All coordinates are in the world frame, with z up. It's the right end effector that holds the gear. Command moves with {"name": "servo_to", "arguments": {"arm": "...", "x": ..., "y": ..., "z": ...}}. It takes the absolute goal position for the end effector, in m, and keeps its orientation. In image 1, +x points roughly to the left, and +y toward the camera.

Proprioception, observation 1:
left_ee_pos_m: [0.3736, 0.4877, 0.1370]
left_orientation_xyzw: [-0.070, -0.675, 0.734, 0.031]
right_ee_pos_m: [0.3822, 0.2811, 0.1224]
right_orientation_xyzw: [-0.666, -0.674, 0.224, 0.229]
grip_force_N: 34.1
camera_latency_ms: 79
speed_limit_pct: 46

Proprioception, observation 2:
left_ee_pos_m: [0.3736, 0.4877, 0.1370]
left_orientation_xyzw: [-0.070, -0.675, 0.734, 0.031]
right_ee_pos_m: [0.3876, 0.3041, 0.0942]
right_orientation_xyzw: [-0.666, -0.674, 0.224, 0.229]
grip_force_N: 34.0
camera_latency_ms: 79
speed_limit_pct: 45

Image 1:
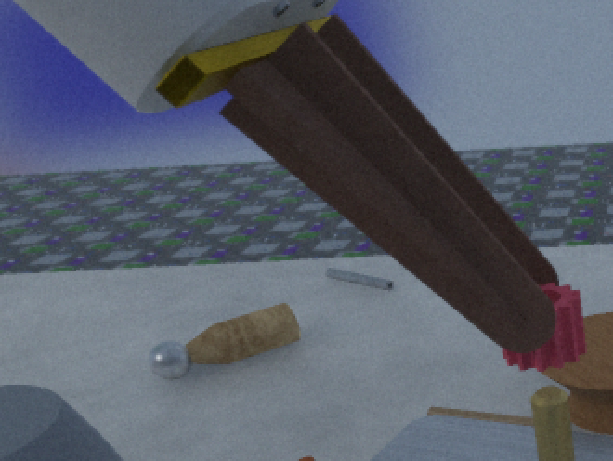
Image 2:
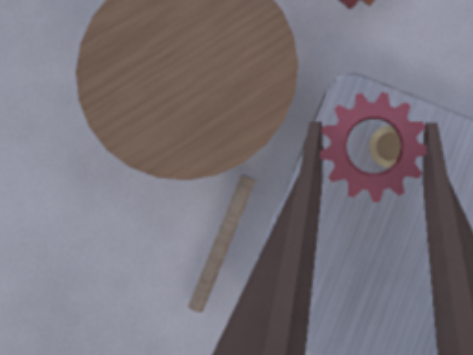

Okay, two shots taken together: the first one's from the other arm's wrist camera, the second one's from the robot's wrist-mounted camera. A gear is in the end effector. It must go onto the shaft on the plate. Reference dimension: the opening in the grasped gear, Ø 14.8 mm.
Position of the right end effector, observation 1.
[0.3822, 0.2811, 0.1224]

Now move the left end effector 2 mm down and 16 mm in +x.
{"name": "servo_to", "arguments": {"arm": "left", "x": 0.3896, "y": 0.4877, "z": 0.1350}}

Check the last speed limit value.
45%
